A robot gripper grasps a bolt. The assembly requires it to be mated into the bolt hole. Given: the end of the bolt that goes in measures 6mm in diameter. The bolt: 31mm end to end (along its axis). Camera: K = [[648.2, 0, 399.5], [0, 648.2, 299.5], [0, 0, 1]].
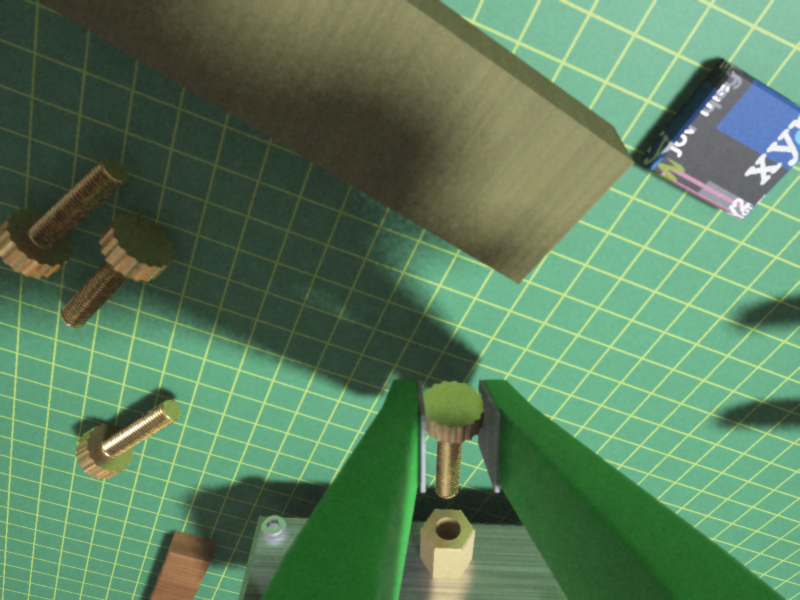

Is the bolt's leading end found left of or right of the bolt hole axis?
left
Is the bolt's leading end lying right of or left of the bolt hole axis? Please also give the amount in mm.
1.0 mm left
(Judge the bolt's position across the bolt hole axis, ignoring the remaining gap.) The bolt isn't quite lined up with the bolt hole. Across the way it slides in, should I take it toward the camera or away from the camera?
toward
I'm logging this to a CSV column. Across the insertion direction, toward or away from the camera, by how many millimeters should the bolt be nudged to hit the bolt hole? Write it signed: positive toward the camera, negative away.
5.7
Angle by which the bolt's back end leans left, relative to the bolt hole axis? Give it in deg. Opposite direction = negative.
-0.3
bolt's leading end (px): [446, 489]
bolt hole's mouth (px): [447, 528]
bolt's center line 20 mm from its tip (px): [450, 436]
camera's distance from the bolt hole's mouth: 17.5 cm
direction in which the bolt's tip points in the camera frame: [0.00, 0.79, 0.61]
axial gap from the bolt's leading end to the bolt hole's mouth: 8.3 mm
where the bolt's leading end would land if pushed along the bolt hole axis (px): [445, 509]
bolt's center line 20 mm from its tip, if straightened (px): [449, 436]
